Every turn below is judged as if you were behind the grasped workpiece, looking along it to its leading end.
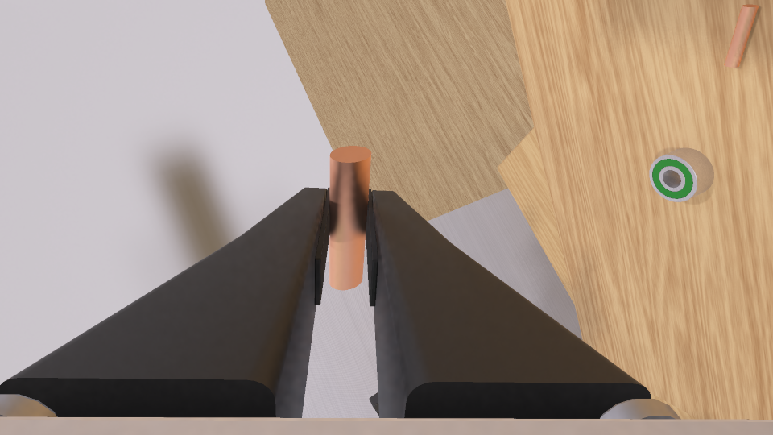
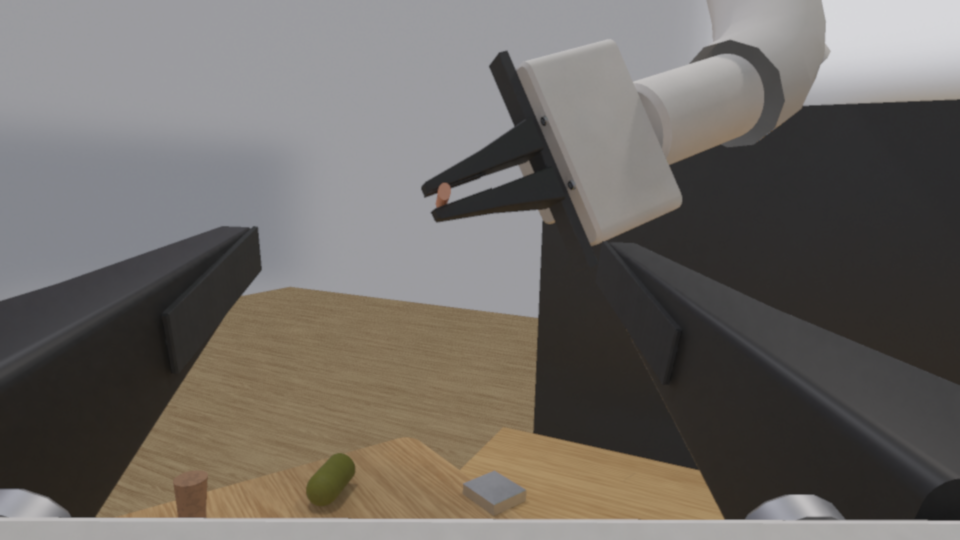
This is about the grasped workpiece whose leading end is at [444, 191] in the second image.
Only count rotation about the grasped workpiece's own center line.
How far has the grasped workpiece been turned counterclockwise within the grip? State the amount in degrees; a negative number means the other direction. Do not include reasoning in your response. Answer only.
25
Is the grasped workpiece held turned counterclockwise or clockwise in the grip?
Counterclockwise
